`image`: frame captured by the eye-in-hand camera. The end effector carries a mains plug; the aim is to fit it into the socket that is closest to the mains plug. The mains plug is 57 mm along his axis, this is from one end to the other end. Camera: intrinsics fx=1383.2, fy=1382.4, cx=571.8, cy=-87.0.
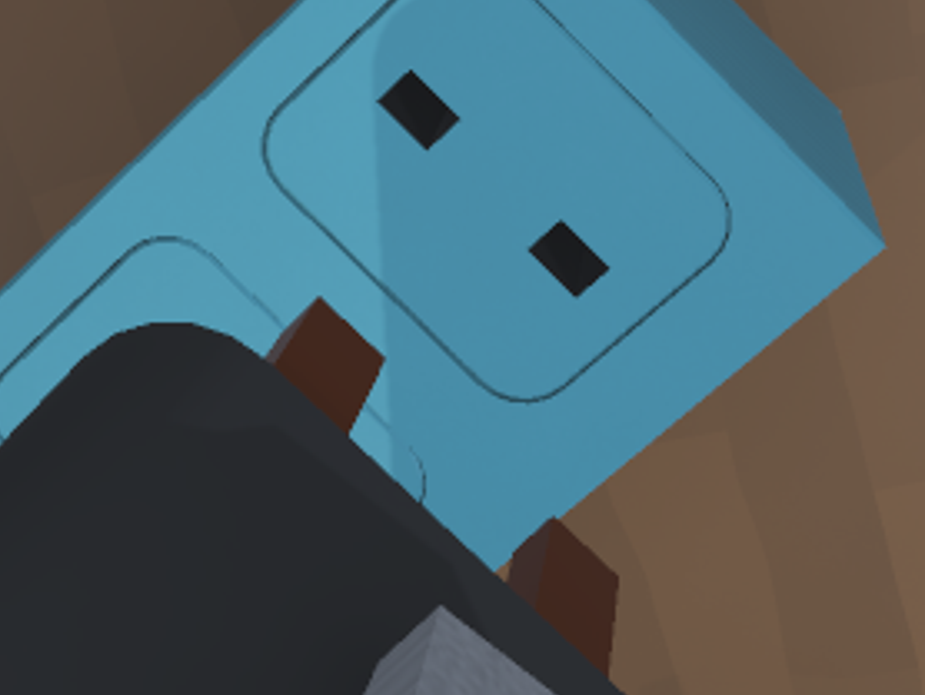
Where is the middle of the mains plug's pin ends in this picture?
x=451, y=451
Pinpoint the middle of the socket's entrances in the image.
x=494, y=185
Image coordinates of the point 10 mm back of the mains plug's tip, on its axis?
x=421, y=539
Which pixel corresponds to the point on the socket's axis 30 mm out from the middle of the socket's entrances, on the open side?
x=445, y=324
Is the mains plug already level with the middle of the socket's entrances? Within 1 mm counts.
No
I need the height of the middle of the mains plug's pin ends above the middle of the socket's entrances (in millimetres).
47.9
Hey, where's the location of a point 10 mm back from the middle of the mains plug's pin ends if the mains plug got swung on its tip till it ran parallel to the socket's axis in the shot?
x=425, y=543
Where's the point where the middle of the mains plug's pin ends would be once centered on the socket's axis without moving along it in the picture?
x=401, y=449
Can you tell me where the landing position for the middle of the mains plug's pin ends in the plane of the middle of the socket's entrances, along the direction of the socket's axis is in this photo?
x=527, y=186
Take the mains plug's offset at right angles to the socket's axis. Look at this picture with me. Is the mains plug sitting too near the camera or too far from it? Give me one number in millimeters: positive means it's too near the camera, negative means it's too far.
+1.0 mm
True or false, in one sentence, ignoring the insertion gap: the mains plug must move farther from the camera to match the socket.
True, it must move farther from the camera.
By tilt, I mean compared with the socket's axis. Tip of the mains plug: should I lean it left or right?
Left.
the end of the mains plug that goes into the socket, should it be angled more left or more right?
left
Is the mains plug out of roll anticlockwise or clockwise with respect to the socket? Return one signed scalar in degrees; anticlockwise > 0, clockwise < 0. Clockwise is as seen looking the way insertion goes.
+2
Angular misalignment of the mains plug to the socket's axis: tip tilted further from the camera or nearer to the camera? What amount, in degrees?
1° further
